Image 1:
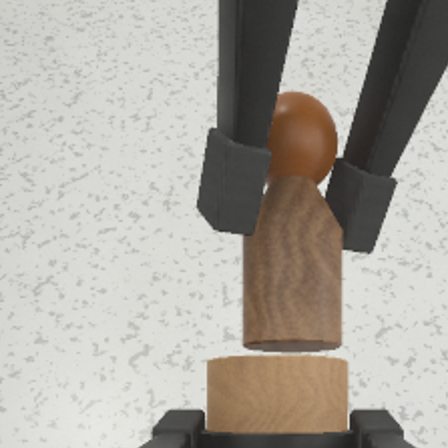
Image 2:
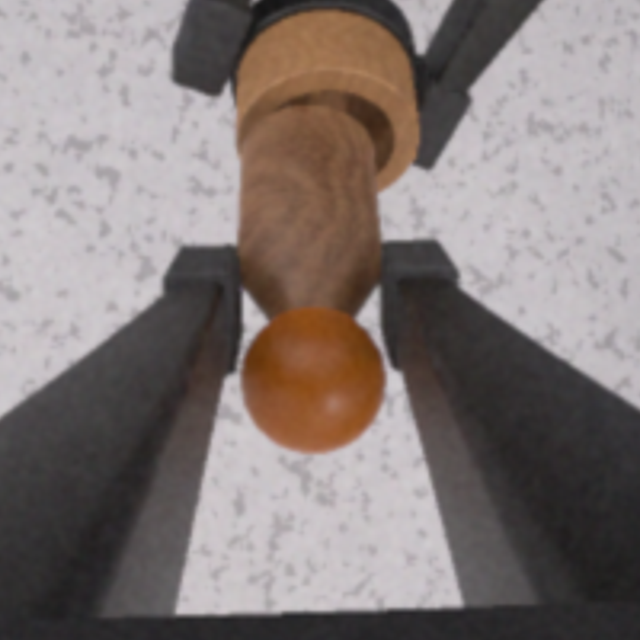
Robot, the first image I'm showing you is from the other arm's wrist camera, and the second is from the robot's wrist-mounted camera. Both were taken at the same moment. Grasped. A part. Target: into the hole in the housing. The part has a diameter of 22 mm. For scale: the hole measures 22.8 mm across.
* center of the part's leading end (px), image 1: [292, 347]
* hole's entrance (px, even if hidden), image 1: [277, 361]
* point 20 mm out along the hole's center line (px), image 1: [277, 269]
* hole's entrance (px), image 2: [327, 144]
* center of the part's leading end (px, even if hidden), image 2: [307, 155]
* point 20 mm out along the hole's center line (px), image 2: [331, 232]
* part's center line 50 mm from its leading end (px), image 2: [314, 420]
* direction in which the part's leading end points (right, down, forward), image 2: [-0.03, -0.79, 0.61]
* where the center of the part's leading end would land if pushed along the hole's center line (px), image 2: [307, 143]
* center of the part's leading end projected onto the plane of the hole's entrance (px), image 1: [292, 361]

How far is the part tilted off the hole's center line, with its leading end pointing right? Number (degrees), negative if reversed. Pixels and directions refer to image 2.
0

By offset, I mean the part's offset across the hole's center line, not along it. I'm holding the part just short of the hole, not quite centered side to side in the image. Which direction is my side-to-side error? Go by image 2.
Leftward.

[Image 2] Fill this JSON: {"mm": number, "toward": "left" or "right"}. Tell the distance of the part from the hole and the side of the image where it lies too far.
{"mm": 3.4, "toward": "left"}

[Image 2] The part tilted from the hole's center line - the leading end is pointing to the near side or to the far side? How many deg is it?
0°

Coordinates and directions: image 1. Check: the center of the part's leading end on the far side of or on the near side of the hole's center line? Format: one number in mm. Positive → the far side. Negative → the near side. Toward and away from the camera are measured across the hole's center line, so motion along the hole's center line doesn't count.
+1.2

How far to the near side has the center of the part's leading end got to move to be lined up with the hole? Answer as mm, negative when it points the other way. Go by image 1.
+1.2
